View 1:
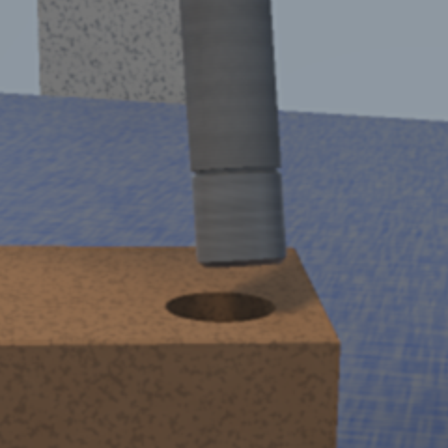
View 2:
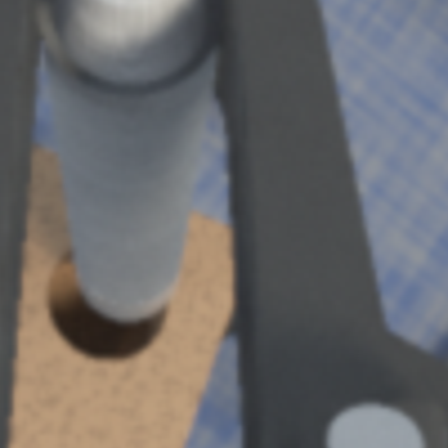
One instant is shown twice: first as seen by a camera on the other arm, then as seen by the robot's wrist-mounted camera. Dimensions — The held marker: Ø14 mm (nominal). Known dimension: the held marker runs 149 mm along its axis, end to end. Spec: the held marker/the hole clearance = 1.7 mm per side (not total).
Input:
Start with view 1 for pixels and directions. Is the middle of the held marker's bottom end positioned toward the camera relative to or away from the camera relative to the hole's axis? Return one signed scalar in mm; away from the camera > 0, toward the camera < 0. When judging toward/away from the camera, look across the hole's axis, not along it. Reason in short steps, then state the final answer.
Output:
View 1: leading end at (242, 265), hole at (220, 306)
View 2: leading end at (128, 269), hole at (108, 298)
Let g be the gap along the axis, d the offset away from view 1's camera, and s the offset to the right in view 1
s ≈ 3.3 mm
In view 1 it looks 6.5 mm out along the axis: 0.96 g + 0.28 d = 6.5
In view 2 it looks -2.0 mm across the axis (down is positive): -0.83 d - 0.55 s = -2.0
Solving: g = 6.7 mm, d = 0.2 mm
Answer: 0.2
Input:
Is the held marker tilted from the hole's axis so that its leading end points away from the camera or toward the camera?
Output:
toward
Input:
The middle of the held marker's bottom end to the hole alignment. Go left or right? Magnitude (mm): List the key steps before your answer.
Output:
Leading end at (242, 265), hole at (220, 306)
Gap along the axis ≈ 6.7 mm
Pushed straight in, it lands at (241, 306)
Its miss has a component of 21.0 px right
Scale that way ≈ 6.41 px/mm
Offset = 21.0 / 6.41 = 3.3 mm
Answer: left, 3.3 mm
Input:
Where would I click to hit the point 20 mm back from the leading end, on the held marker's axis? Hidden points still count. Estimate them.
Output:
(234, 136)
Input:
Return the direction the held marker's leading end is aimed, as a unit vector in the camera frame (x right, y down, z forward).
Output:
[0.05, 0.99, 0.09]
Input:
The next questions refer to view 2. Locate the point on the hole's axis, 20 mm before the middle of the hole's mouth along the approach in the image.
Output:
(142, 277)
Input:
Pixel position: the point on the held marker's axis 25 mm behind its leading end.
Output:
(128, 235)
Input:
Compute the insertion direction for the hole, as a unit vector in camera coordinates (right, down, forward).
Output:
[-0.26, 0.26, 0.93]
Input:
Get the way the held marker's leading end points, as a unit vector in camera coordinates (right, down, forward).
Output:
[-0.03, 0.29, 0.96]
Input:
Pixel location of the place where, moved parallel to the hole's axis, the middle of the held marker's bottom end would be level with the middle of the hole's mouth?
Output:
(117, 276)
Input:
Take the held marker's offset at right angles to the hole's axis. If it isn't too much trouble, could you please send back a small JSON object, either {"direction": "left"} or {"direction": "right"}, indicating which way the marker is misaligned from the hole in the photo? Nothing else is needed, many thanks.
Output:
{"direction": "right"}
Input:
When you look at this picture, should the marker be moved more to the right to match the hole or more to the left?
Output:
left
